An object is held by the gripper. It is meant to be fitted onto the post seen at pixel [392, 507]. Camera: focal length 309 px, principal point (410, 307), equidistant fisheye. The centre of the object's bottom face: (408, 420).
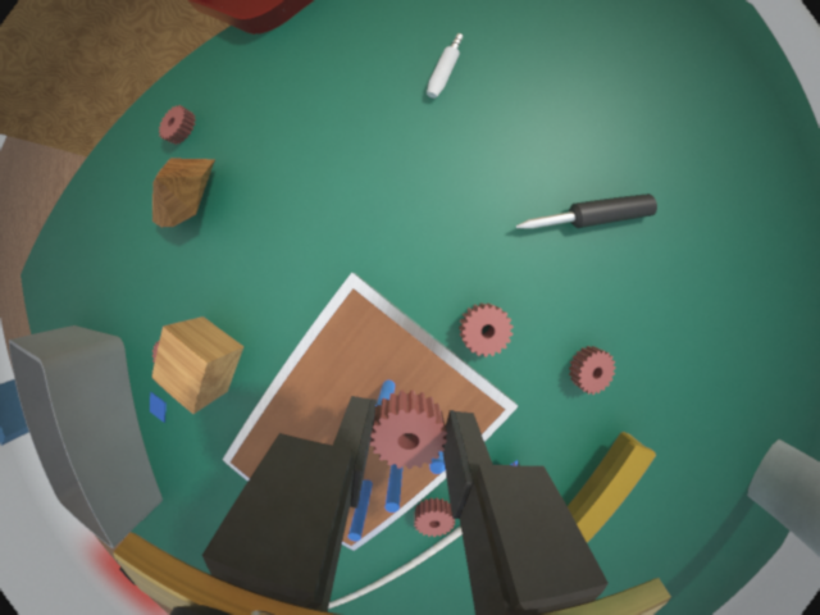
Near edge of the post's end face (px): (392, 502)
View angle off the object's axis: 34°
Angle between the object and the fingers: 2°
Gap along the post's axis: 0.0015 m
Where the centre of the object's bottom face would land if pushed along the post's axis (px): (408, 417)
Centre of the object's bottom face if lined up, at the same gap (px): (391, 510)
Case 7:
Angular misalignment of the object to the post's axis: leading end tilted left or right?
Left
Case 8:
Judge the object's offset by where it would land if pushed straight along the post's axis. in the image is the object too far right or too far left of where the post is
too far right
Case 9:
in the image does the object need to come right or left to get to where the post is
left
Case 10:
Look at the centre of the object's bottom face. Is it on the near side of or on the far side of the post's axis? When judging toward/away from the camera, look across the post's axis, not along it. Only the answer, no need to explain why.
Near side
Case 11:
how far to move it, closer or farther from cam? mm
farther, 39.9 mm
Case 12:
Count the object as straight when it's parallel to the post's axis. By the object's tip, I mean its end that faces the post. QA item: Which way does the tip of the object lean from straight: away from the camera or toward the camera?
The tip leans 6° toward the camera.
